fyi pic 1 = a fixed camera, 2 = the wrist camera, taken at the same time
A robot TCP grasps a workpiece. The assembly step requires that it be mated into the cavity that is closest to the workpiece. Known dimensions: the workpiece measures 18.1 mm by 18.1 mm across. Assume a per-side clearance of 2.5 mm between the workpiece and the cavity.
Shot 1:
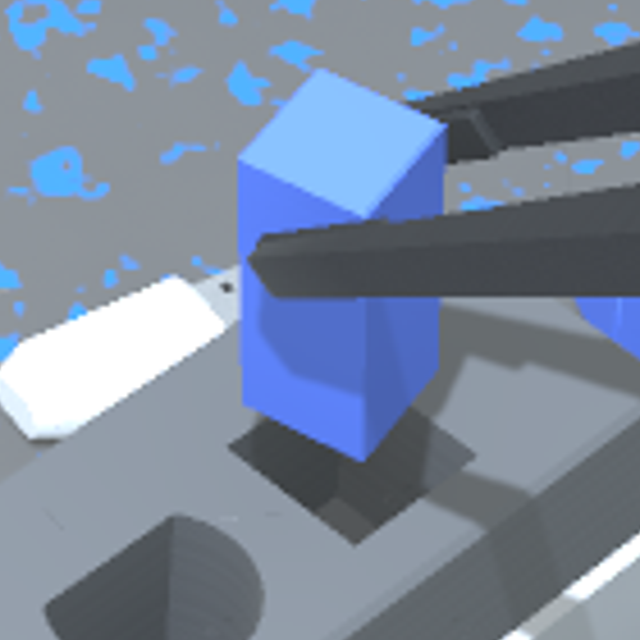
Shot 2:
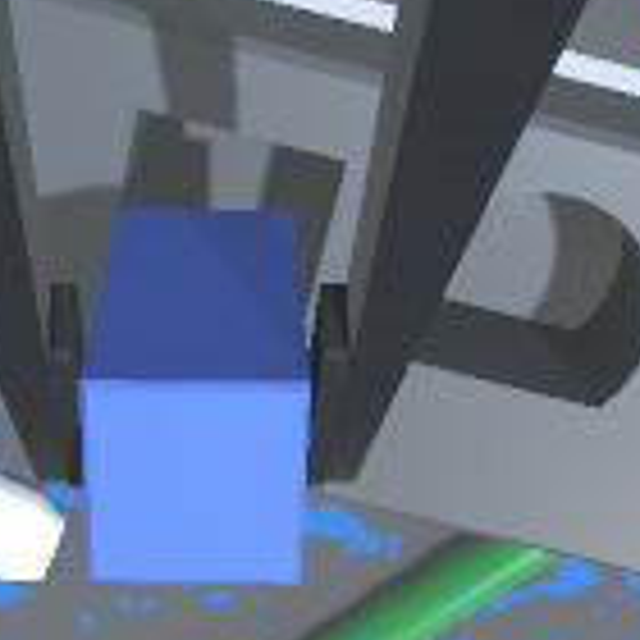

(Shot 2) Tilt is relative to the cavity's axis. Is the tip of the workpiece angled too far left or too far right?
Too far left
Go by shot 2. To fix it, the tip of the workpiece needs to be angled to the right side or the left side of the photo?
It needs to be angled to the right side.
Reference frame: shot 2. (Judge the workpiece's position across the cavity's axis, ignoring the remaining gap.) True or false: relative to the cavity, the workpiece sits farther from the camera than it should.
True
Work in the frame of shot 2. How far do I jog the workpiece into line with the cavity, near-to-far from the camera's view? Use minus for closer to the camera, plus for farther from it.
-3 mm
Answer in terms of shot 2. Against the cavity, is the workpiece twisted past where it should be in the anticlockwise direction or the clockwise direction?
anticlockwise
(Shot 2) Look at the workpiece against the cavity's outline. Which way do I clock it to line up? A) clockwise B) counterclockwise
A
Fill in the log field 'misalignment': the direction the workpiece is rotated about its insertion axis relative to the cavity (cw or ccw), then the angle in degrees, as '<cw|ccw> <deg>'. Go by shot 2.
ccw 12
